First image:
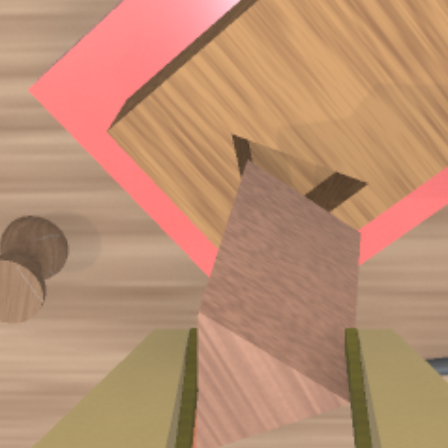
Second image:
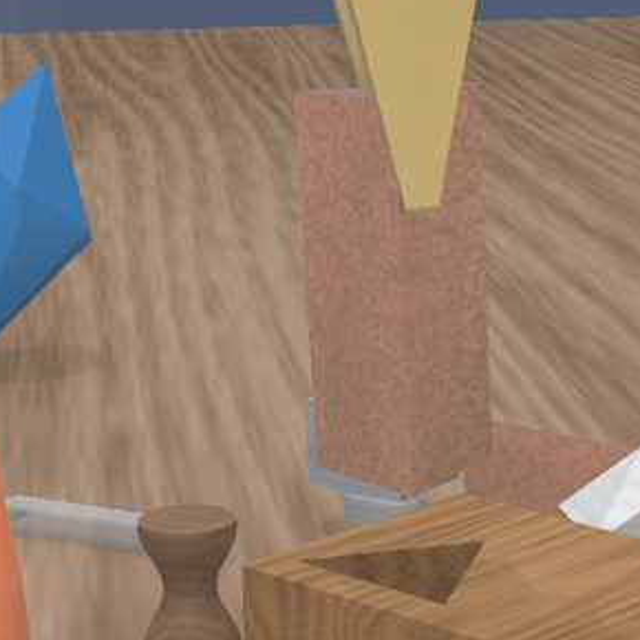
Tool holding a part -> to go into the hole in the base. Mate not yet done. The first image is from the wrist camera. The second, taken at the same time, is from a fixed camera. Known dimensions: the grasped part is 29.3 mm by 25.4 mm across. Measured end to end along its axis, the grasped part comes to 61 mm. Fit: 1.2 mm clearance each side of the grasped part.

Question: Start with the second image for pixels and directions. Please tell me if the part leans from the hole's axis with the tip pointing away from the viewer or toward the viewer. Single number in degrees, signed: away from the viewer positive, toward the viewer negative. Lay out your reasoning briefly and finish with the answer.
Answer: If it were straight, the part would be seen about 74° from end-on
It's seen about 76° from end-on
Its tail end leans 76 - 74 = 2° away from the viewer, so its tip points toward the viewer
So: -2
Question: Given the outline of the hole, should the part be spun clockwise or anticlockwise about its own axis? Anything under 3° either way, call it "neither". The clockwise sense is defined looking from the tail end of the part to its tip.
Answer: Anticlockwise
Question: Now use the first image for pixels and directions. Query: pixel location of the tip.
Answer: (283, 225)
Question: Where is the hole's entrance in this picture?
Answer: (286, 195)
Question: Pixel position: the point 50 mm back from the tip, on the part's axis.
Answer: (255, 355)
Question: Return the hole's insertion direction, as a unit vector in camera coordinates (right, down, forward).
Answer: [0.06, -0.50, 0.87]
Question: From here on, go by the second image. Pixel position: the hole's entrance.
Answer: (409, 567)
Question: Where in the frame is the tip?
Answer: (408, 472)
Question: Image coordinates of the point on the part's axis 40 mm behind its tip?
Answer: (395, 225)
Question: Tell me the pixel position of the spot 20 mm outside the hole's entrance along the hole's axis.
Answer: (407, 451)
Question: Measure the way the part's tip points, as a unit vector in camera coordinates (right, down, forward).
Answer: [0.05, 0.95, 0.32]
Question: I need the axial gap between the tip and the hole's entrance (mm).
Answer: 16.5 mm
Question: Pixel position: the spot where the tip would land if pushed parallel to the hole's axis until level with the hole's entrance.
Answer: (409, 568)
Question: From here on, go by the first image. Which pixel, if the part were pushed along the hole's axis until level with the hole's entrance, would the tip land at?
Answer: (286, 195)
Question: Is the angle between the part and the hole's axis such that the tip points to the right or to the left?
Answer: Right
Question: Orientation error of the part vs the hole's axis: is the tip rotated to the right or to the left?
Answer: Right
